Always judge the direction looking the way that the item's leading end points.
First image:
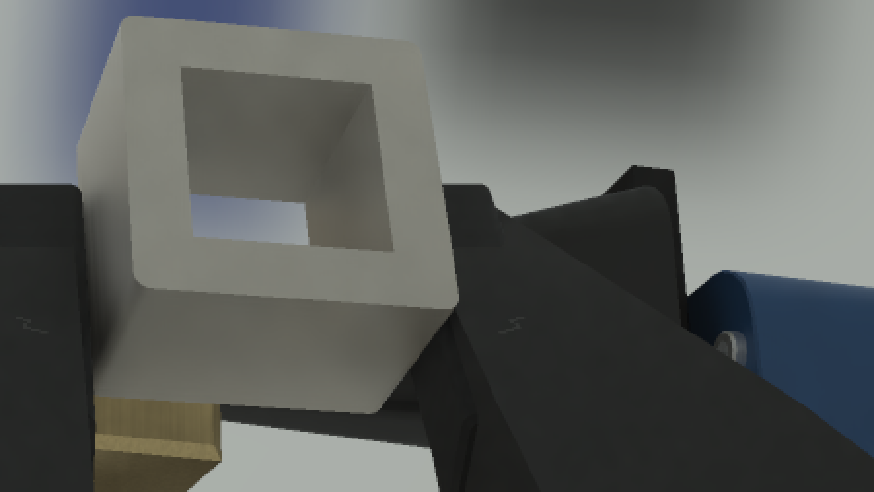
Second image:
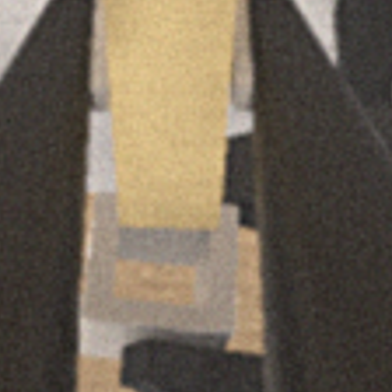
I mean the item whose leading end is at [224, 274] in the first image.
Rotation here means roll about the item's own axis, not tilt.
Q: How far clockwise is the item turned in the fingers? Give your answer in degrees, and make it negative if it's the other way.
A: -1
